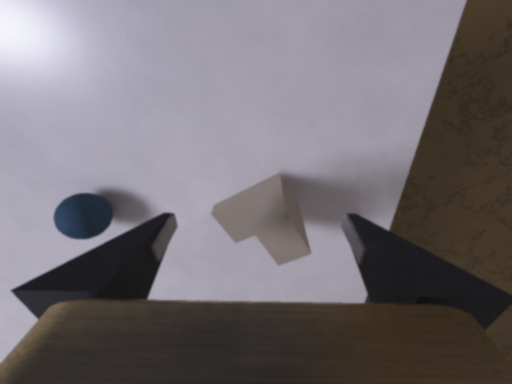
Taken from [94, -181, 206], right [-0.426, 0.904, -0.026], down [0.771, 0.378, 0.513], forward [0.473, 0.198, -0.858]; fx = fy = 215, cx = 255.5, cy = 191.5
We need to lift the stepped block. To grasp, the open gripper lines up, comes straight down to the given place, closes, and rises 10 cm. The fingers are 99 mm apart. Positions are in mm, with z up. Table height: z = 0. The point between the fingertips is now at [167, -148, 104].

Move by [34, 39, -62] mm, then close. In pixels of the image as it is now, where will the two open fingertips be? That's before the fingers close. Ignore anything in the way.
[229, 218] and [333, 219]

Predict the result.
It's held firmly, and lifts cleanly.
